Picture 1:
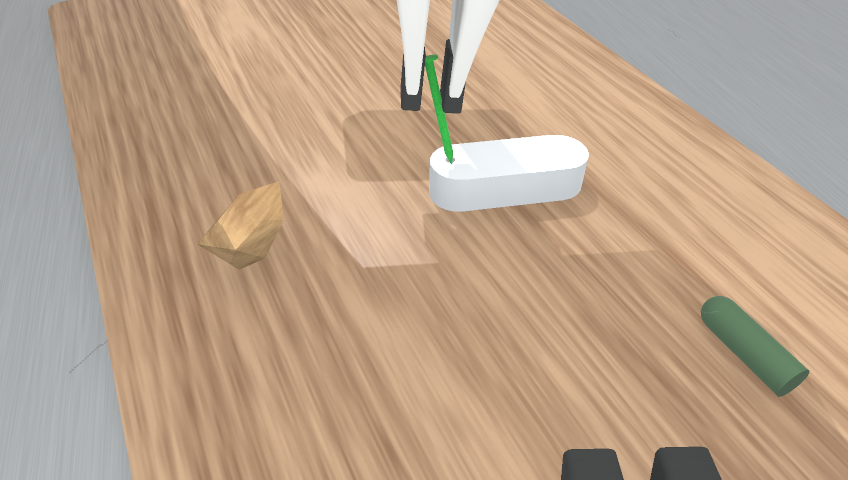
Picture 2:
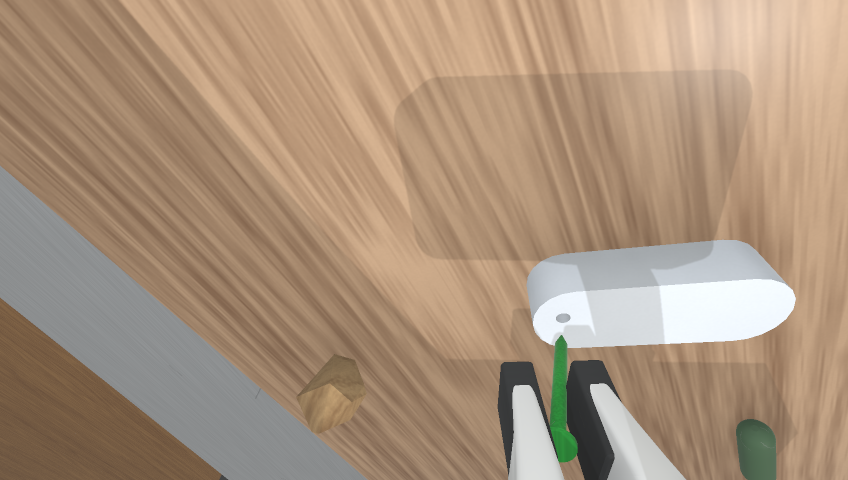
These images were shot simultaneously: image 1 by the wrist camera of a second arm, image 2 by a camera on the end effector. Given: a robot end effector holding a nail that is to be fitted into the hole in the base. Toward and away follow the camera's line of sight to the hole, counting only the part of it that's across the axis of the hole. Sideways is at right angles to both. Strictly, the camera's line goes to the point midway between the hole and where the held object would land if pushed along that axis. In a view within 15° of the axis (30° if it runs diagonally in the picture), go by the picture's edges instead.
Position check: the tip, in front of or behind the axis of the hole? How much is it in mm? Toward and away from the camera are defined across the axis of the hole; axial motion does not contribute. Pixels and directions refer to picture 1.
5 mm in front
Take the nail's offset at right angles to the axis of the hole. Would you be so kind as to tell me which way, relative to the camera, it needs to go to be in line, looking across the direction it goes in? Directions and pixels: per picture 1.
Away from the camera
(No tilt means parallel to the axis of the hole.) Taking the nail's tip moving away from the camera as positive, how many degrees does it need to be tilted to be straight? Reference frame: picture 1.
17°
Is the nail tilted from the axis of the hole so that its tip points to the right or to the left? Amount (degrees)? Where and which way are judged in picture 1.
15° right
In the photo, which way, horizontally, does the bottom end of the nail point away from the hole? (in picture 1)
Right
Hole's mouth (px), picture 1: [450, 159]
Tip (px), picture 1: [451, 164]
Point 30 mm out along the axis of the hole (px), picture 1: [454, 91]
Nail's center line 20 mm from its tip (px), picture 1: [440, 113]
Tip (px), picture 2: [561, 335]
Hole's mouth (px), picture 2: [563, 318]
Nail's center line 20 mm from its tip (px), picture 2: [559, 379]
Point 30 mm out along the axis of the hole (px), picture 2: [589, 424]
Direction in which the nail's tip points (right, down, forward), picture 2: [0.33, -0.30, 0.90]
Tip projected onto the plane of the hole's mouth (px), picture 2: [560, 330]
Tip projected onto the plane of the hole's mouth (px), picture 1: [451, 167]
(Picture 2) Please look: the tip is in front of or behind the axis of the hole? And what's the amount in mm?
5 mm behind
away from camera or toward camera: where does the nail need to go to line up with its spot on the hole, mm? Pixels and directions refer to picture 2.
toward camera, 5 mm
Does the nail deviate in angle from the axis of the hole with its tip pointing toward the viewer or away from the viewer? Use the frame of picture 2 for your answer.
Away
